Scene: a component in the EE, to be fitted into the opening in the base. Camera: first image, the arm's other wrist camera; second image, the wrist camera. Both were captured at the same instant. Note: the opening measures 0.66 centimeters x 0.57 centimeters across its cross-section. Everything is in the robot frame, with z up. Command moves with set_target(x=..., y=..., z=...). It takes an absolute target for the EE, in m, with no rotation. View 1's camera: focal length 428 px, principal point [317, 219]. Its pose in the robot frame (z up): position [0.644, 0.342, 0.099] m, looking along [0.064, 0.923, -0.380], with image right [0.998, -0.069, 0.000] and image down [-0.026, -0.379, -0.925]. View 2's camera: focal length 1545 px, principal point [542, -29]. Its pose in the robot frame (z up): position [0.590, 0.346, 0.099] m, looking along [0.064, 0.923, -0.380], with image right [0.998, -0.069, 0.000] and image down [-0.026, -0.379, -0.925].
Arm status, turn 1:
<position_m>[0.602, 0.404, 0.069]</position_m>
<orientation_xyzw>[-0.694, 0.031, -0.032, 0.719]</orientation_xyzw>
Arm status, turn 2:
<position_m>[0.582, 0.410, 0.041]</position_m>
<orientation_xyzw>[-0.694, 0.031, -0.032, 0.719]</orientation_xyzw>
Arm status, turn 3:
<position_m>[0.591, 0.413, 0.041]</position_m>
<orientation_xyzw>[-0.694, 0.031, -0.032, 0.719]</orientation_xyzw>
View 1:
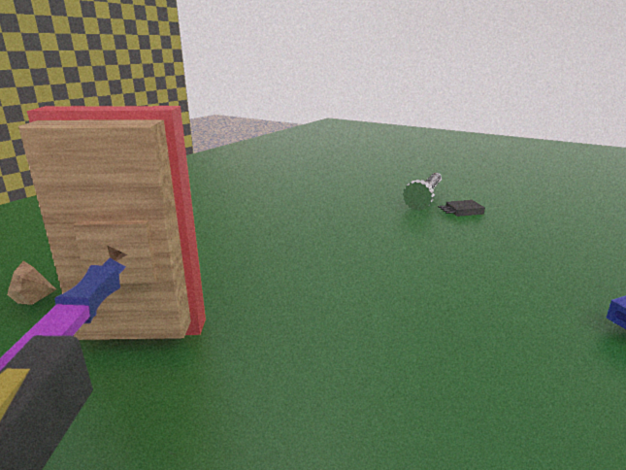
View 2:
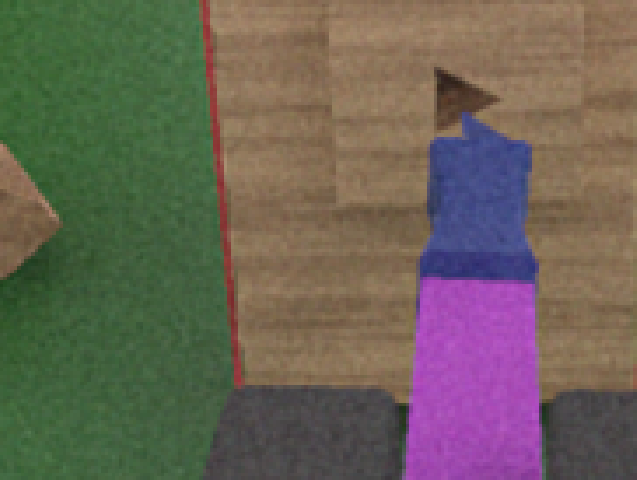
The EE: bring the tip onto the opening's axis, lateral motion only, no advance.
set_target(x=0.589, y=0.413, z=0.042)

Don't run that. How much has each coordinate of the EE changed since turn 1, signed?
[-0.011, 0.009, -0.028]
